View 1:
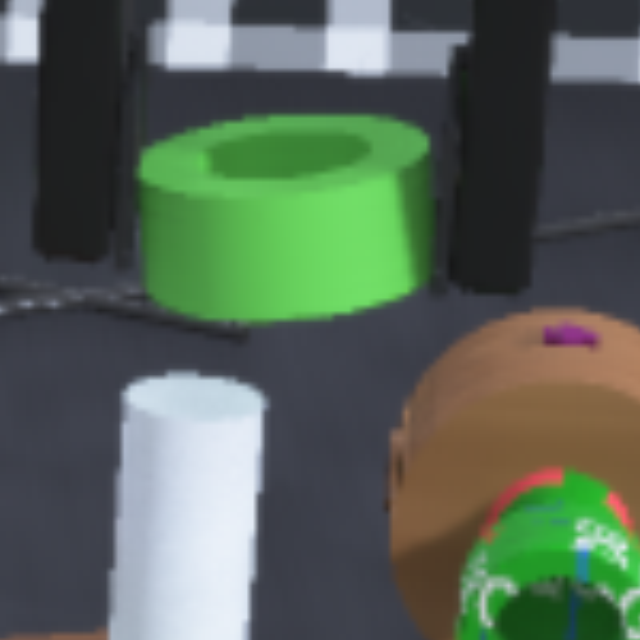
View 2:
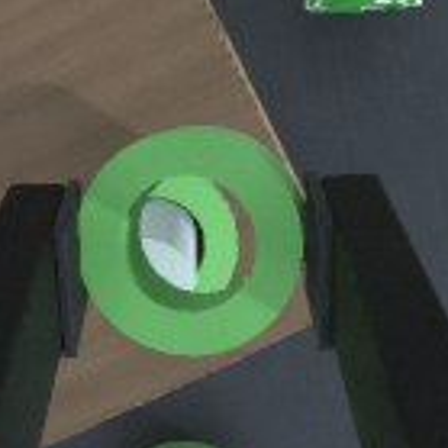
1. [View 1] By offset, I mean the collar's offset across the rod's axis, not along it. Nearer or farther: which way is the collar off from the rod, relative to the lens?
Farther
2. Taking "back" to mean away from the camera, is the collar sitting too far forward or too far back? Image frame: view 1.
too far back
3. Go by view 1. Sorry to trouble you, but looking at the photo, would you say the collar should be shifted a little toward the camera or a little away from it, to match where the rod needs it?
toward
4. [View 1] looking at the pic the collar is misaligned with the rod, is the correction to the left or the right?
to the left
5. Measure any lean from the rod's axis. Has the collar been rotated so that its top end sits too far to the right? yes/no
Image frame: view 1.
no
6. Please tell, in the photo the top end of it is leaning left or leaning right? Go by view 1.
left
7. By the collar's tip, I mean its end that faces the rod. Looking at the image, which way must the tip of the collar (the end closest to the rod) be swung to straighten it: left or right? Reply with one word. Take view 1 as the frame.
left
